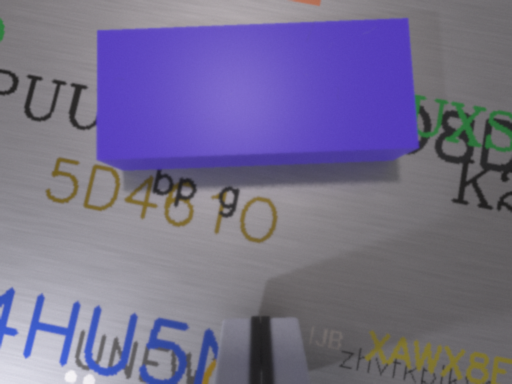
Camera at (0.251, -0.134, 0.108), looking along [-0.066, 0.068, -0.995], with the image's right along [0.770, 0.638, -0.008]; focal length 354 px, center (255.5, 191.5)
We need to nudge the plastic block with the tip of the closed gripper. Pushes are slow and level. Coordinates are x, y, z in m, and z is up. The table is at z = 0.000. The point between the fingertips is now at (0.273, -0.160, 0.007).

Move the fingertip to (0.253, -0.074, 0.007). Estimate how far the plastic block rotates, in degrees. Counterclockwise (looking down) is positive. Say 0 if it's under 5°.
37

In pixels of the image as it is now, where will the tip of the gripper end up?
(394, 70)

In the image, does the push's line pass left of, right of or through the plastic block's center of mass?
Right of it
